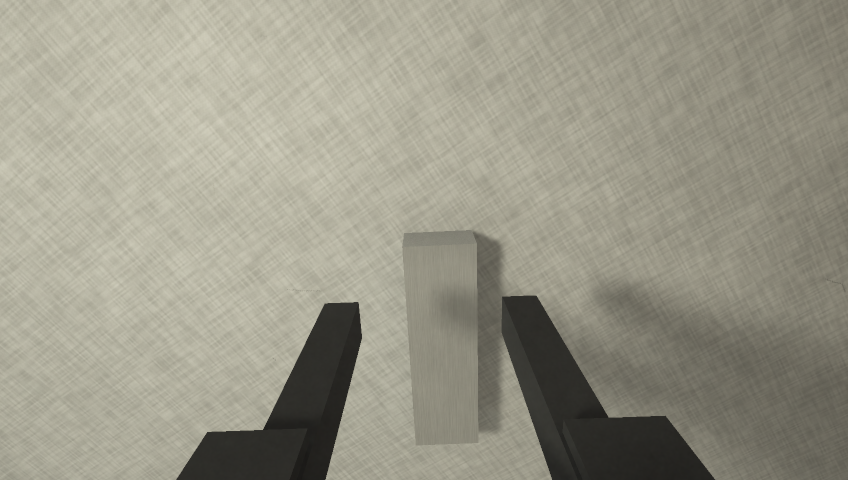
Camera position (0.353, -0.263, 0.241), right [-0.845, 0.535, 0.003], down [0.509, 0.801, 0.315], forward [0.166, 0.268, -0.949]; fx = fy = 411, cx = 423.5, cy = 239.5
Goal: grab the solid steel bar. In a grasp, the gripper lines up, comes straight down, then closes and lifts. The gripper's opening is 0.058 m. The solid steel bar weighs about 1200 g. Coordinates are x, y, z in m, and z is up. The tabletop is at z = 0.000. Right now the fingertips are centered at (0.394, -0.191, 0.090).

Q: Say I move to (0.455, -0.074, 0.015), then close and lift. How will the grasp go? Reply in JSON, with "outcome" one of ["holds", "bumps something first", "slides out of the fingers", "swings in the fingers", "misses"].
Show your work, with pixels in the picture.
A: Open fingertips: (401, 433) and (486, 430)
Their height above the table: 0.015 m
Way in: clear.
The fingers overlap it by 0.011 m from their tips.
Width at the pads: 0.041 m
Once gripped, the pads press on it head-on.
Weight: about 1200 g
Center of mass: (442, 341), 0.068 m horizontally from the middle of where it's gripped
That's more twist than the pads can resist.
Answer: {"outcome": "swings in the fingers"}

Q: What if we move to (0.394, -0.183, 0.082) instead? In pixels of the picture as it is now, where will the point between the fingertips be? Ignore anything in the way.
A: (440, 320)

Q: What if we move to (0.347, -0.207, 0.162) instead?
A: (585, 319)

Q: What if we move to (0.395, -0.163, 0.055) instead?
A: (458, 324)

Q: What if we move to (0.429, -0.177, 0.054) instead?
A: (387, 333)

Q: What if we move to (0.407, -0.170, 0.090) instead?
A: (432, 367)

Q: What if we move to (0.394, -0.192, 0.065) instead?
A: (428, 288)

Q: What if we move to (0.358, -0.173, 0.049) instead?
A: (510, 268)

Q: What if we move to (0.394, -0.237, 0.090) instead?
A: (368, 226)
